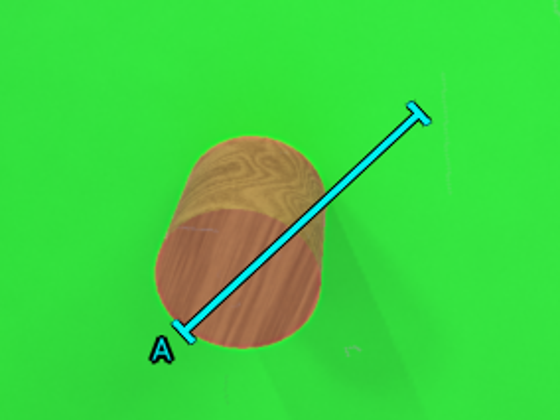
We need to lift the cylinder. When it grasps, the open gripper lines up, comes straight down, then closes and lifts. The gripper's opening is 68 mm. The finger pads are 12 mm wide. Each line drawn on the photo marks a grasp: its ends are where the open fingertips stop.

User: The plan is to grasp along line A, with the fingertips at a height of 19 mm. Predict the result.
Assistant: It's held firmly, and lifts cleanly.
